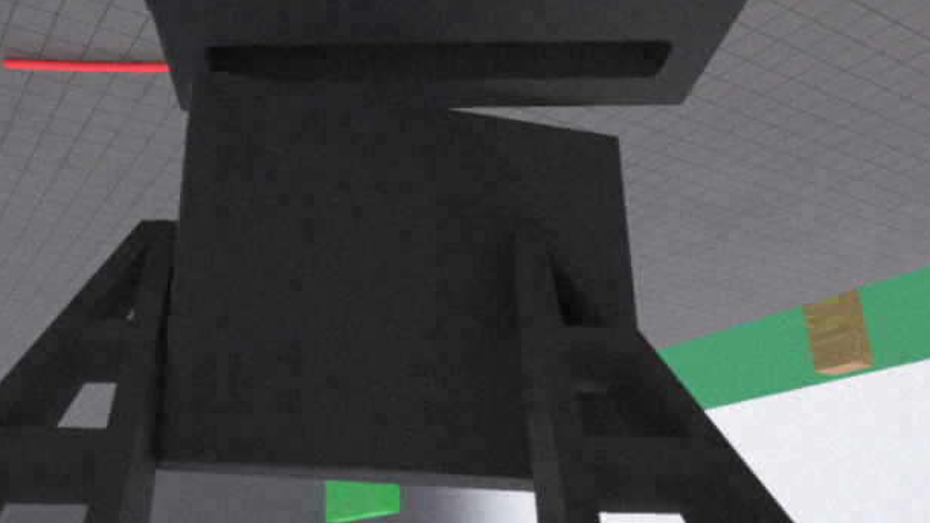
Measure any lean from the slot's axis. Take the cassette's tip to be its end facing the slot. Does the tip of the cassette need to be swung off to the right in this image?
No.
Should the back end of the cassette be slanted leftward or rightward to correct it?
It should be slanted rightward.
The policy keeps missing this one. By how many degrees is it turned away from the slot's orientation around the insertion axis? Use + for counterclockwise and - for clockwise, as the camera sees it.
-14°
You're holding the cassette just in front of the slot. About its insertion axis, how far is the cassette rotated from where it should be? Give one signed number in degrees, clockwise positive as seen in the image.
+14°
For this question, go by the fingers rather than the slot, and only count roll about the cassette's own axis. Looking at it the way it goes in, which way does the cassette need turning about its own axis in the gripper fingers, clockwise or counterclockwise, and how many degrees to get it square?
14° counterclockwise
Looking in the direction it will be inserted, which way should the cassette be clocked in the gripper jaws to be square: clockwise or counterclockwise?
Counterclockwise
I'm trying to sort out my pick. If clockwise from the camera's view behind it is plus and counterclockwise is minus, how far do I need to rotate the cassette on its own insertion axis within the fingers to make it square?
-14°
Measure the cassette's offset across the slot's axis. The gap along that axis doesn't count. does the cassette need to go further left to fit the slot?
no
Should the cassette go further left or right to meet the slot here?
right
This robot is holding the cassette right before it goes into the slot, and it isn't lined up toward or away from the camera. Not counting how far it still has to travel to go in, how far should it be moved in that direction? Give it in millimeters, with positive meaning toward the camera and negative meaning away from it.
+5.3 mm
